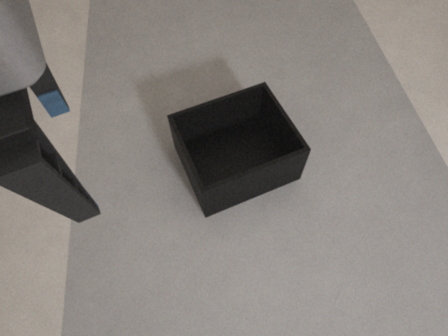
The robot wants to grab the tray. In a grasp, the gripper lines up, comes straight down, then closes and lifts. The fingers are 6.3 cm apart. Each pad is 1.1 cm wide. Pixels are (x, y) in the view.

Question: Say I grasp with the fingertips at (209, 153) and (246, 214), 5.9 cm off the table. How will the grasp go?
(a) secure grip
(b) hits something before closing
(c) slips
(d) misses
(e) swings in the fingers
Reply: d
